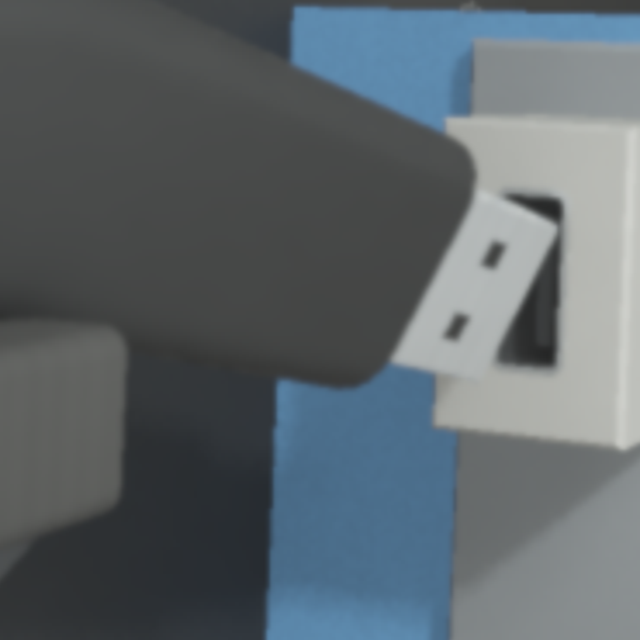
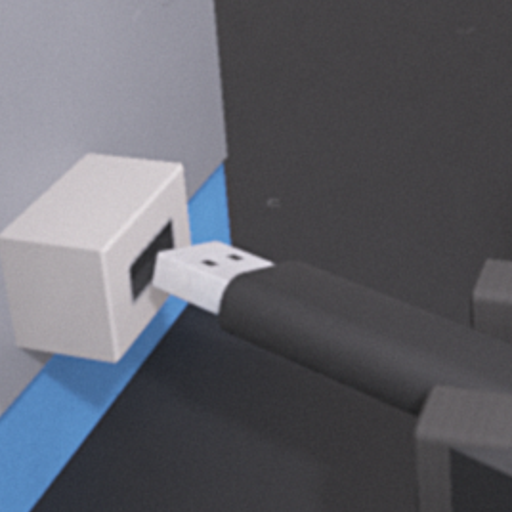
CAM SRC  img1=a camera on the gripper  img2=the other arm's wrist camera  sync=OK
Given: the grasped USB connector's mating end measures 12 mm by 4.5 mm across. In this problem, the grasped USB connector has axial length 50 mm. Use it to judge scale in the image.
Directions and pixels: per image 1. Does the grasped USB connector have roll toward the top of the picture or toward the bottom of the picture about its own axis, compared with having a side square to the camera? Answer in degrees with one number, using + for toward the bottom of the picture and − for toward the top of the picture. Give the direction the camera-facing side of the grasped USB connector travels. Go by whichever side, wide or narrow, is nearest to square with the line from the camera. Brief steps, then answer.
Across its tip, its midline runs from [457, 370] to [537, 215]
Square to the camera, that would run from [467, 375] to [527, 211]
So it's rolled about 9° toward the bottom of the picture
Final answer: 9
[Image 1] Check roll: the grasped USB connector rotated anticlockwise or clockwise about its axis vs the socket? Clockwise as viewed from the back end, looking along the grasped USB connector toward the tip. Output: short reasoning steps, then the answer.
Across its tip, its midline runs from [457, 370] to [537, 215]
Matched to the socket, that would run from [480, 377] to [514, 209]
So it's rolled about 19° clockwise
Final answer: Clockwise
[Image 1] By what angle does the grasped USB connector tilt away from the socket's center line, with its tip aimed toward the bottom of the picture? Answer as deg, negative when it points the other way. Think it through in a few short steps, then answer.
Tip at [497, 292]
30 mm back along its center line: [185, 194]
If it were straight, that would be at [188, 365]
The difference has a component of 168.3 px toward the top of the picture
At about 18.9 px/mm, that's 168.3 / 18.9 = 8.9 mm
Its back end leans asin(8.9 / 30) = 17° that way, so its tip points toward the bottom of the picture
Final answer: 17
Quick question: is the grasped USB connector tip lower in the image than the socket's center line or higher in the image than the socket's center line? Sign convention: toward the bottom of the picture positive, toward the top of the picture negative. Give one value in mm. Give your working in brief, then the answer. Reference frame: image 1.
Tip at [497, 292], socket at [529, 280]
Gap along the axis ≈ 4.3 mm
Pushed straight in, it lands at [529, 284]
Its miss has a component of 3.9 px toward the bottom of the picture
Scale that way ≈ 13.62 px/mm
Offset = 3.9 / 13.62 = 0.3 mm
Final answer: 0.3
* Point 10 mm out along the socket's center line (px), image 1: [452, 298]
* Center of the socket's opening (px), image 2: [152, 259]
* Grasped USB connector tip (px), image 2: [184, 262]
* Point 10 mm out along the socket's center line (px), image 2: [224, 269]
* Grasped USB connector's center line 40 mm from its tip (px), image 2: [458, 377]
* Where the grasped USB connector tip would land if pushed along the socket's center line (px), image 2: [153, 258]
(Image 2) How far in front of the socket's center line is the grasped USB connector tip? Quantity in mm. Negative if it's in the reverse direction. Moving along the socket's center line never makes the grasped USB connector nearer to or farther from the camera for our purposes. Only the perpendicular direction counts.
-0.2
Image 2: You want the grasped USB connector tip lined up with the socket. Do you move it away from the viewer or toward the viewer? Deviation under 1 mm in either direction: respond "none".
none
